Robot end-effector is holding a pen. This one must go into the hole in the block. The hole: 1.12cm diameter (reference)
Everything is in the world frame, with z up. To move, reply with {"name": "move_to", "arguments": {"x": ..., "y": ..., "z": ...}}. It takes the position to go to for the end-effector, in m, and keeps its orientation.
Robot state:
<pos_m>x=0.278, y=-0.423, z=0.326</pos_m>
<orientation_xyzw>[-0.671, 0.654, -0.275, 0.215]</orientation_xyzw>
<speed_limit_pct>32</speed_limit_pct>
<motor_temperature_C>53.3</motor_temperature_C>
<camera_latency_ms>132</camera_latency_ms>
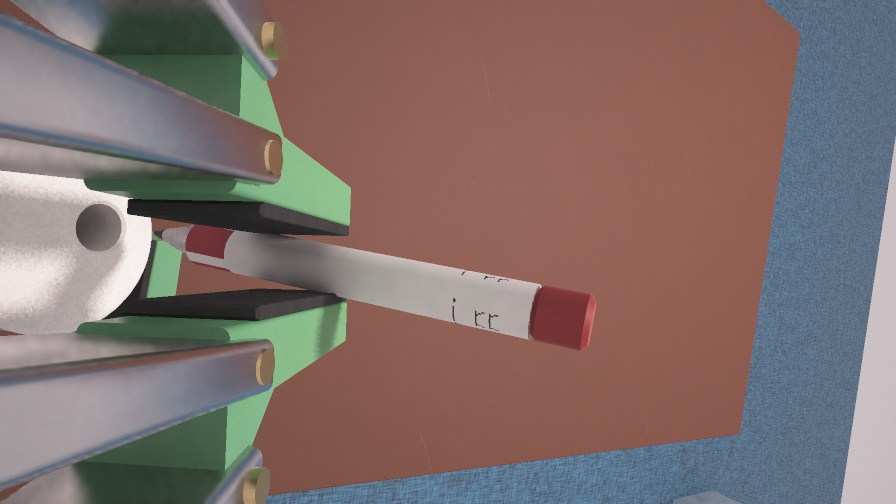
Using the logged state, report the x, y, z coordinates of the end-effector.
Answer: x=0.278, y=-0.423, z=0.326
